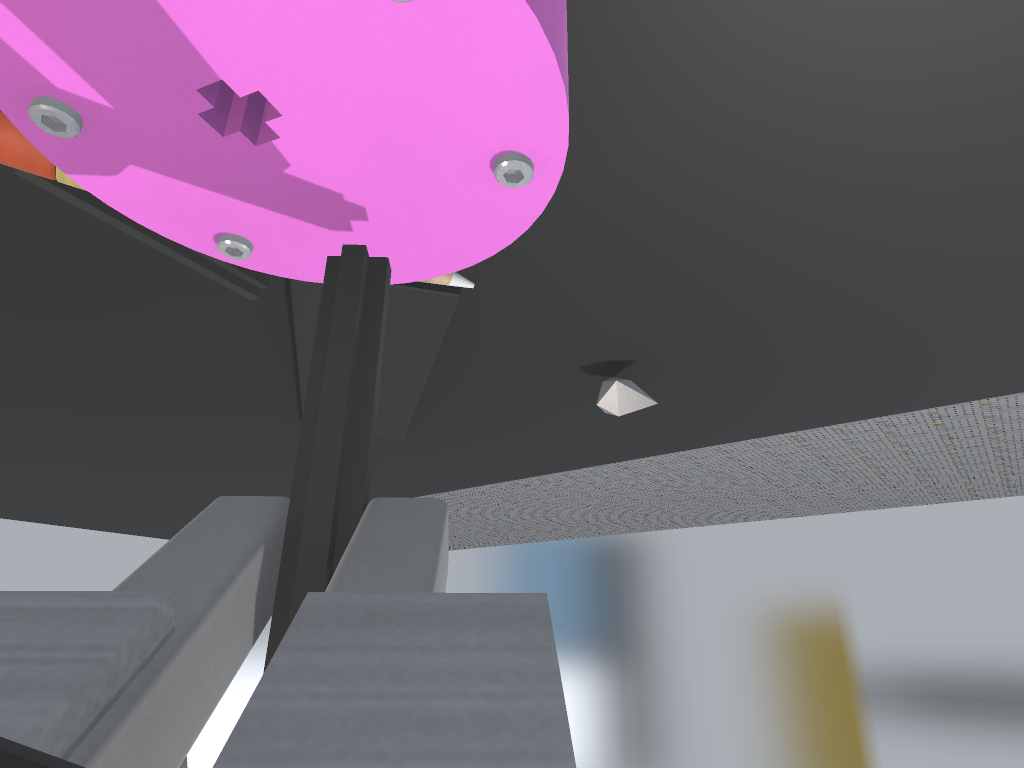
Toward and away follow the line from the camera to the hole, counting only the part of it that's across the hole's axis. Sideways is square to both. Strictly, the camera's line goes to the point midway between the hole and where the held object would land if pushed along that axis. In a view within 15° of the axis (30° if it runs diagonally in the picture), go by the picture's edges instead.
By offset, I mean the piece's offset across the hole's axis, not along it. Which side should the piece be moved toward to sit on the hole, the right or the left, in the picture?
left
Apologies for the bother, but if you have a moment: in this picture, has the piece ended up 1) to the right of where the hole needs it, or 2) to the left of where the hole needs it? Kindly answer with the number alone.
1
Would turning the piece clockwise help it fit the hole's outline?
No.
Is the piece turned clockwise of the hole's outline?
Yes.
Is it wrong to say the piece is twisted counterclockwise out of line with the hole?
Yes
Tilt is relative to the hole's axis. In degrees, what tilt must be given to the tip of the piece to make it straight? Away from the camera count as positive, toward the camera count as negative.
-3°
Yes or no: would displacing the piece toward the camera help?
Yes
